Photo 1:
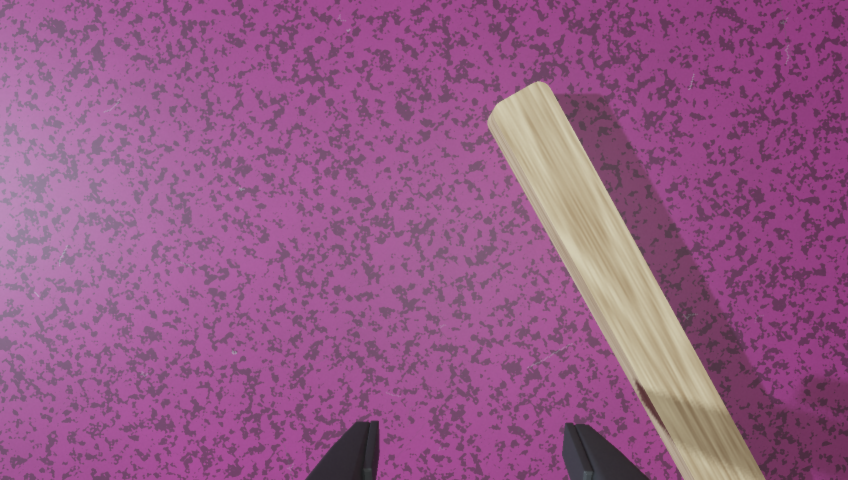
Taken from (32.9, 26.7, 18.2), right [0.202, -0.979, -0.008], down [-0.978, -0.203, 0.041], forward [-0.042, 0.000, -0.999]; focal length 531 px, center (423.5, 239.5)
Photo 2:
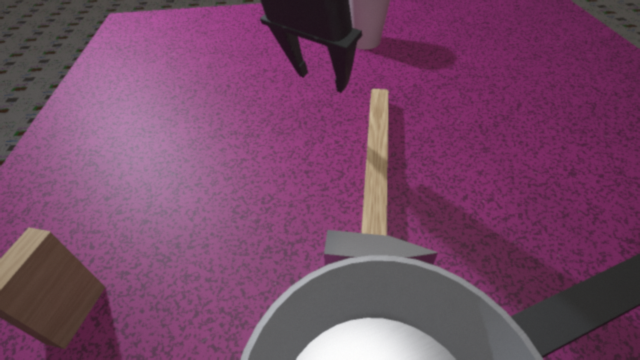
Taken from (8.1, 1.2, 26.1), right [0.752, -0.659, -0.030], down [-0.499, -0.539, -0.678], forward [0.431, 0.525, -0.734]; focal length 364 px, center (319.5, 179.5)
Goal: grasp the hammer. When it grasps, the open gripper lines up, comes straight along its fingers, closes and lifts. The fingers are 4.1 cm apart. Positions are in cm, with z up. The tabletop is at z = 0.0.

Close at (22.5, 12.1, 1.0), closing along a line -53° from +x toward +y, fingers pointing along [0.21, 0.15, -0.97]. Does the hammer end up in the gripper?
Yes.
